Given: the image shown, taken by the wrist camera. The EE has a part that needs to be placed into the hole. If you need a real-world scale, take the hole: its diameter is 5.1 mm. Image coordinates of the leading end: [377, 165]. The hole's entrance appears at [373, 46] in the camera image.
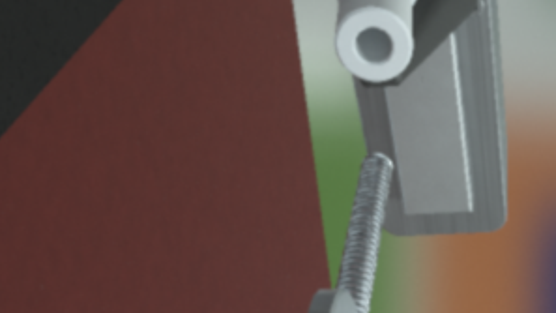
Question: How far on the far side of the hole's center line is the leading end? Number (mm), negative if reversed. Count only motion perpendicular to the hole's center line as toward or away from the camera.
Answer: 6
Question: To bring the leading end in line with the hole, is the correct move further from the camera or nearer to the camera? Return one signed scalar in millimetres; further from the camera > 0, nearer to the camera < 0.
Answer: -6
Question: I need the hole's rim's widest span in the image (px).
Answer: 38 px
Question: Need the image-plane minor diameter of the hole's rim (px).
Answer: 35 px
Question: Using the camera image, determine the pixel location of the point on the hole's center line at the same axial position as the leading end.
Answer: [370, 120]
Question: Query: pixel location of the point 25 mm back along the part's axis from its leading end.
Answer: [353, 294]
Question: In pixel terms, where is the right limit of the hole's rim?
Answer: [392, 48]
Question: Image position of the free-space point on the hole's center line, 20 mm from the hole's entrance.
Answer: [370, 116]
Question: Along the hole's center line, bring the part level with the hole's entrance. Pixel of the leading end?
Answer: [379, 88]
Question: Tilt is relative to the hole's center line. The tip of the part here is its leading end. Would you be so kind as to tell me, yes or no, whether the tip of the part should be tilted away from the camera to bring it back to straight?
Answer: Yes
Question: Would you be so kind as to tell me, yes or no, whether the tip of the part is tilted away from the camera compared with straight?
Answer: No
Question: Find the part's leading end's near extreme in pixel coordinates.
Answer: [377, 152]
